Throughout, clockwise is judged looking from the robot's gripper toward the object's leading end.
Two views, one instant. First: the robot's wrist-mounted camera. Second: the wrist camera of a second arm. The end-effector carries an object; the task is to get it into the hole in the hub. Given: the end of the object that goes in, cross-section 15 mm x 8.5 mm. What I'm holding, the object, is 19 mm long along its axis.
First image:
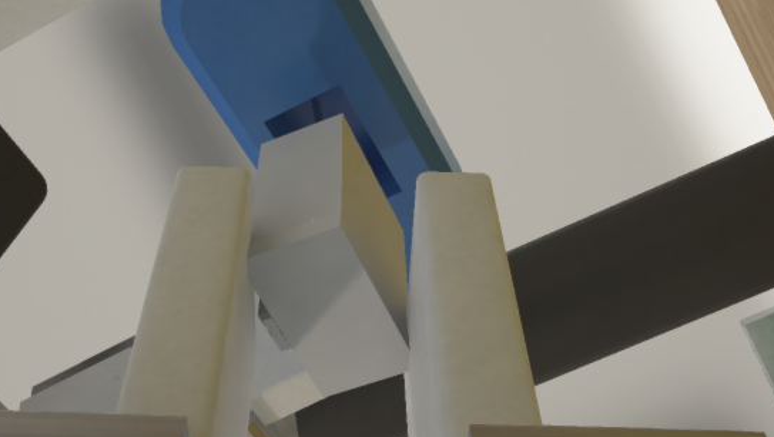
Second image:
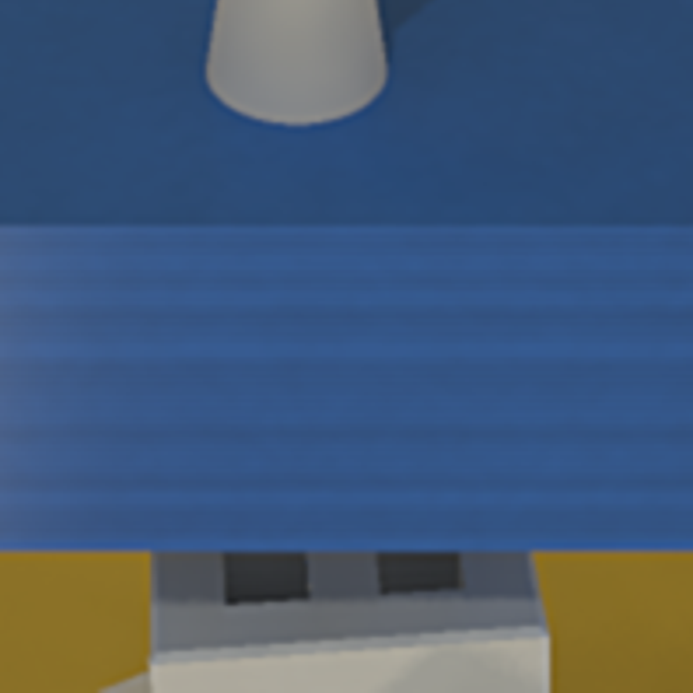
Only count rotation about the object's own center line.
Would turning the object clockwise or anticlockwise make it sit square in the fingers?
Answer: clockwise
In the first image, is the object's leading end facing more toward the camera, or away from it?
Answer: away
